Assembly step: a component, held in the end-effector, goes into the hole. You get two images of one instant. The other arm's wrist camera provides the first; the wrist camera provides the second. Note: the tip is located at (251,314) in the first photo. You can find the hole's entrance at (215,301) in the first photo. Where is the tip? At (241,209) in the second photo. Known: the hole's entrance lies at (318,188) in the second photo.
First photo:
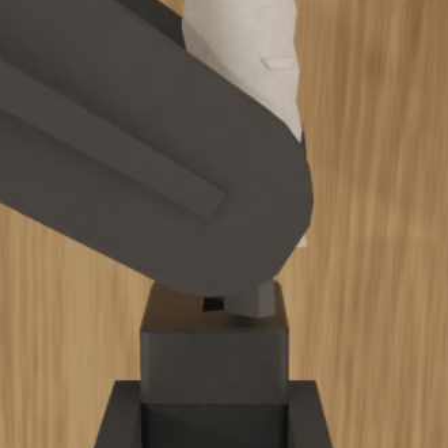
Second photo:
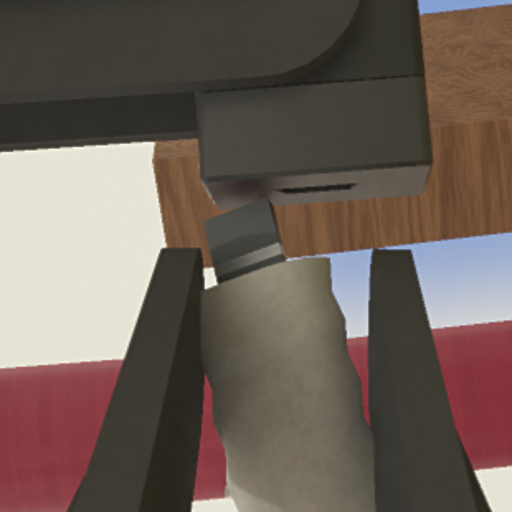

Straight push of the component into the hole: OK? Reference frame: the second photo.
No. Tilt the component's back end 10° left and 3° to the far side, pivoting on its tip. Turn it 28° clockwise, as seen from its back end. Shift the component 7.1 mm right and 4.0 mm to the near side. Then slide it straight in.
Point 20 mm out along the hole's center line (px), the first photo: (214,112)
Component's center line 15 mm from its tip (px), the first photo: (244,163)
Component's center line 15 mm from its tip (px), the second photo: (279,370)
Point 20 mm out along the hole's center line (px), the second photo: (335,417)
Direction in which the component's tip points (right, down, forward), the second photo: [-0.24, -0.92, 0.29]
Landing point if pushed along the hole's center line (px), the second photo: (240,202)
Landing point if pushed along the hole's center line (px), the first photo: (251,321)
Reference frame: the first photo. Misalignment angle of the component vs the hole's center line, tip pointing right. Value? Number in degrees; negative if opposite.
3
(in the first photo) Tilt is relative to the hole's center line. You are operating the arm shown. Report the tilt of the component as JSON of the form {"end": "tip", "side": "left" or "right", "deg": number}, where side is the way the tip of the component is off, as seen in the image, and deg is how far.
{"end": "tip", "side": "right", "deg": 3}
